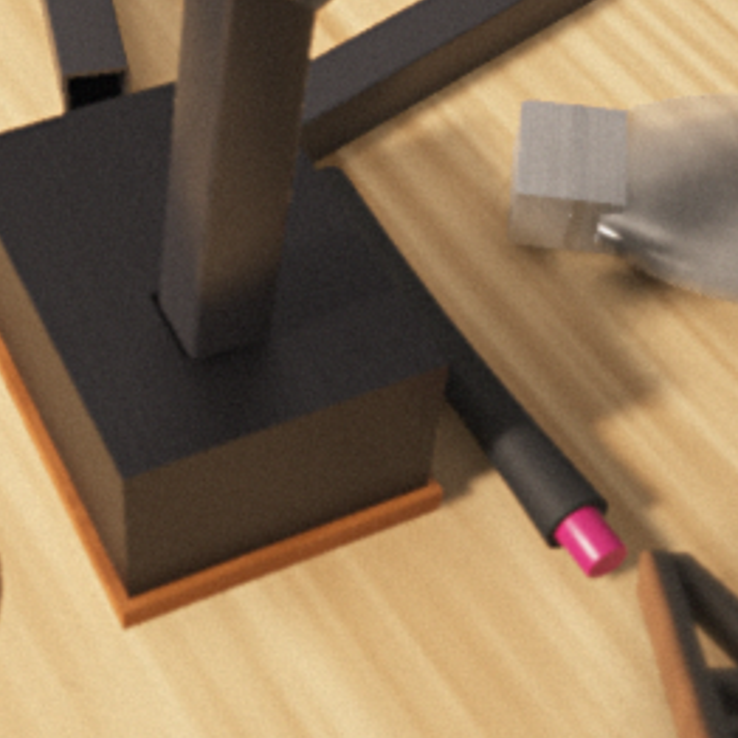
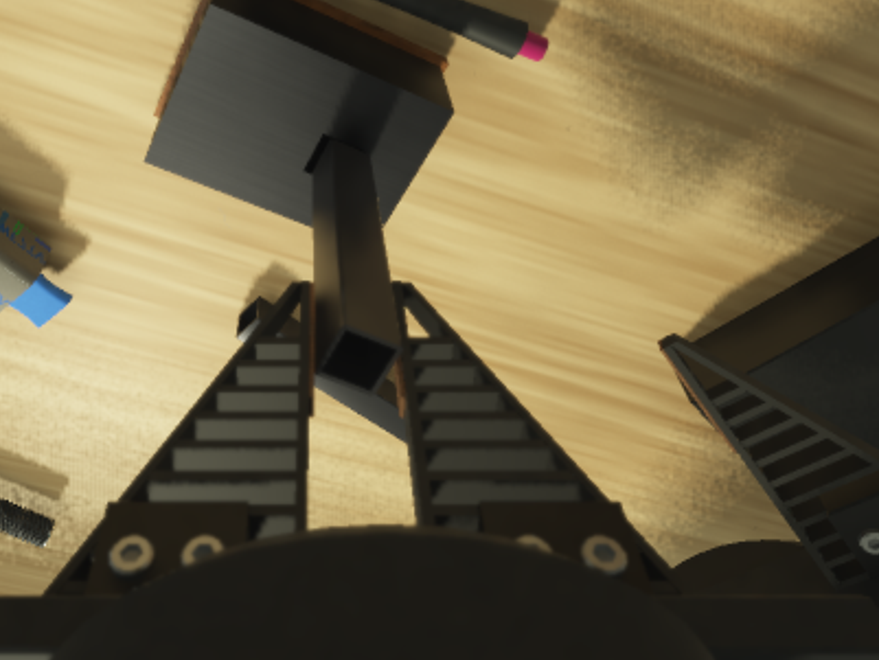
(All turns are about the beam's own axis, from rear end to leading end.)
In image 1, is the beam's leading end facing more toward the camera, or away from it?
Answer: away

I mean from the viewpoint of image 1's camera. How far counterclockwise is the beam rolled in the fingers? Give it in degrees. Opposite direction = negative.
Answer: -26

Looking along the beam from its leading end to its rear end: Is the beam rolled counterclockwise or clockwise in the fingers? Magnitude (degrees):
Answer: counterclockwise, 26°
